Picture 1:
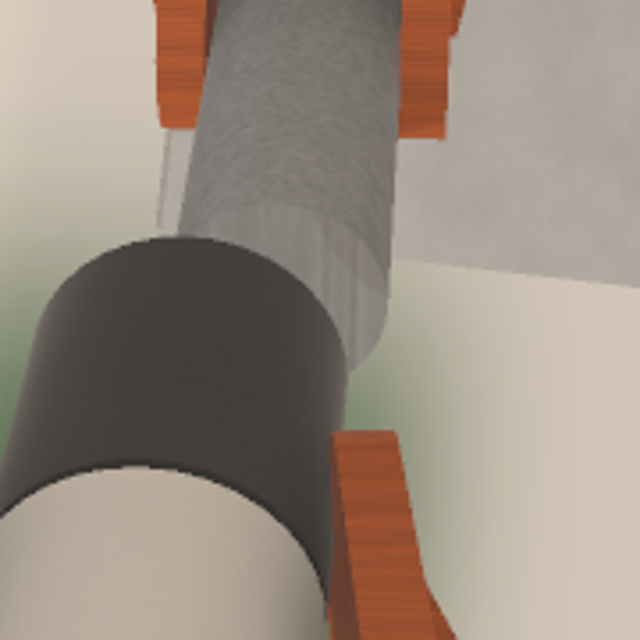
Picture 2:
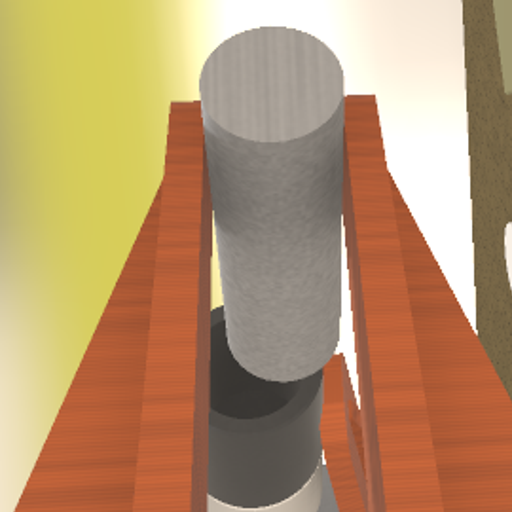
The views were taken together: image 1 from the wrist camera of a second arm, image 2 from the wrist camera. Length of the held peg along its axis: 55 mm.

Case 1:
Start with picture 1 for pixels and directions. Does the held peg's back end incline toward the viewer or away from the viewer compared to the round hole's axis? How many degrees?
toward, 0.1 degrees
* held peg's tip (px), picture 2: (283, 329)
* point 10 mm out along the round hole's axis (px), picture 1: (203, 291)
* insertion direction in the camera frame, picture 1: [-0.02, 0.54, -0.84]
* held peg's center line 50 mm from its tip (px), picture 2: (273, 108)
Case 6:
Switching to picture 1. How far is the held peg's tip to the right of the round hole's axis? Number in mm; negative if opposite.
+5.0
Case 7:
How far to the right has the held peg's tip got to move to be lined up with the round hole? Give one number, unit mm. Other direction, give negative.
-5.0
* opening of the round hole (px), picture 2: (248, 365)
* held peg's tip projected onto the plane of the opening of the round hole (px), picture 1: (267, 376)
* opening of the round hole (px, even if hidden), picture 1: (189, 370)
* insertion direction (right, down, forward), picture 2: [-0.05, 0.60, 0.80]
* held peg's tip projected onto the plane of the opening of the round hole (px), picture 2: (284, 362)
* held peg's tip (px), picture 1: (277, 301)
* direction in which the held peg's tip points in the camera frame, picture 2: [-0.05, 0.60, 0.80]
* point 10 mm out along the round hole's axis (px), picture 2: (245, 330)
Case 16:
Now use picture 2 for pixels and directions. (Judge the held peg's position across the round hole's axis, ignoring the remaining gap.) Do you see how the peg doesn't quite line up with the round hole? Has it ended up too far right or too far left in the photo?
It's ended up too far right.
